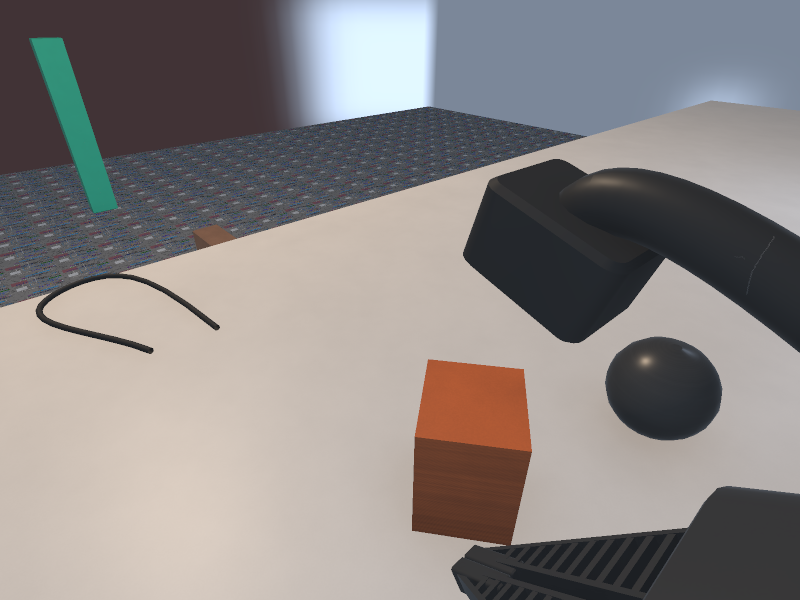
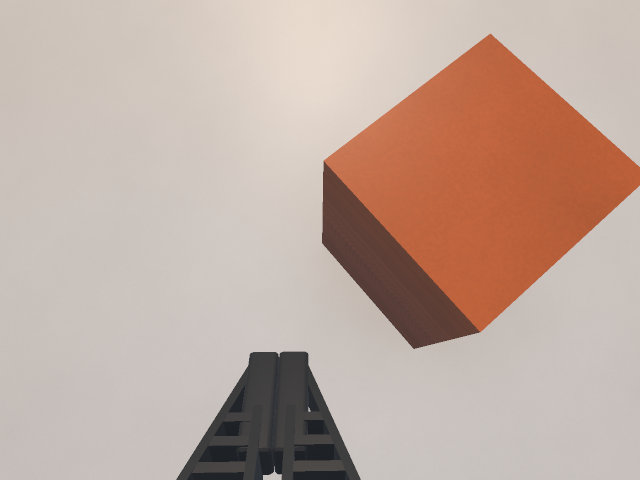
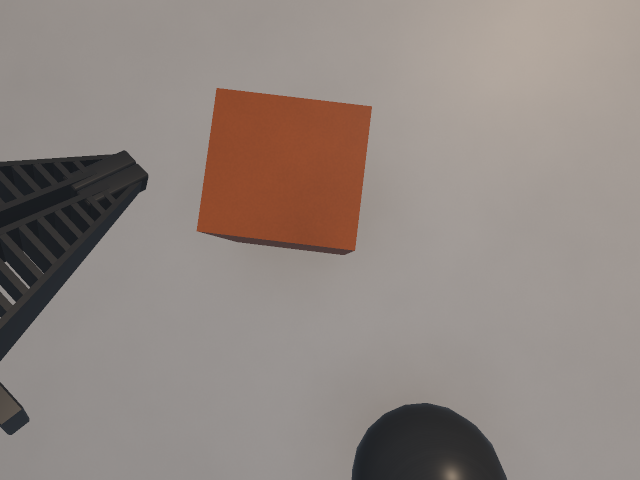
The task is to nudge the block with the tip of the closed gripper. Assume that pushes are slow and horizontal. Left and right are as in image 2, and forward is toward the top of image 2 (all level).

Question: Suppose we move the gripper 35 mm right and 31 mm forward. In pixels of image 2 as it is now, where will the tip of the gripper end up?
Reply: (413, 244)

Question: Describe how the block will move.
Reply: It slides along with almost no turn.
